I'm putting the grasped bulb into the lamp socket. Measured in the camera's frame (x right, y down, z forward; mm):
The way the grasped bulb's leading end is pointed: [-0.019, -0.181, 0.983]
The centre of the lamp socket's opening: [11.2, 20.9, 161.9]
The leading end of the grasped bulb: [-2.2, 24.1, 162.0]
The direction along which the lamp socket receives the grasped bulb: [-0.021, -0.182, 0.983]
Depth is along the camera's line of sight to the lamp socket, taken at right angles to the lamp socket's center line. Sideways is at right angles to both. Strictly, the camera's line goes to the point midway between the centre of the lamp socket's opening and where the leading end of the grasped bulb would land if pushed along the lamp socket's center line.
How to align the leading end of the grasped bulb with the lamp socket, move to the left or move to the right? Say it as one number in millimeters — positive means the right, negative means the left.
13.8
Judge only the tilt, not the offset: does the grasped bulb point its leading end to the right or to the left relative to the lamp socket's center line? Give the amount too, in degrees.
0°
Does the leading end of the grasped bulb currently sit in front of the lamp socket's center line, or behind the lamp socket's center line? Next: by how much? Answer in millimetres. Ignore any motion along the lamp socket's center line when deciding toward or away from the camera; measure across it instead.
Behind, 1.1 mm
